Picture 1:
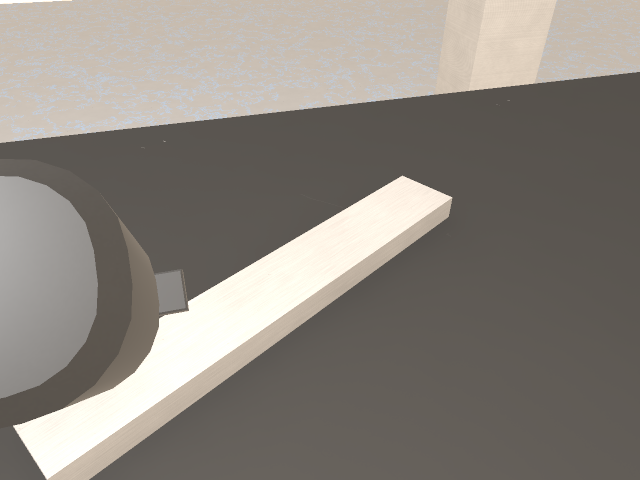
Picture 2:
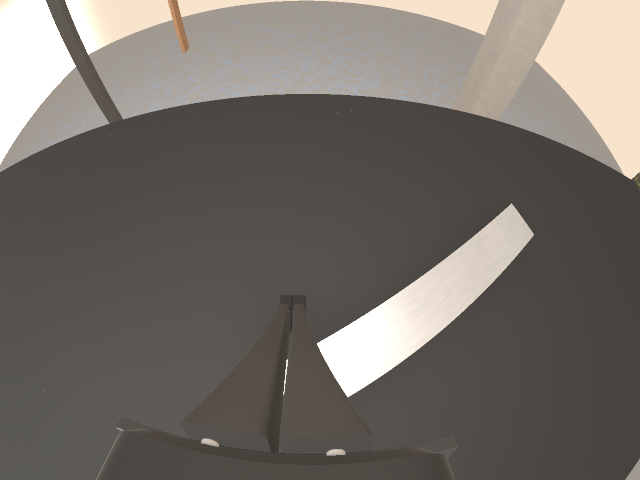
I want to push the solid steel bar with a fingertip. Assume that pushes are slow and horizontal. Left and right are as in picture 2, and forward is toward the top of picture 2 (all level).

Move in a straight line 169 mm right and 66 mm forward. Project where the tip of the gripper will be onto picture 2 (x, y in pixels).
[494, 221]

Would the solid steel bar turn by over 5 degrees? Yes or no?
No
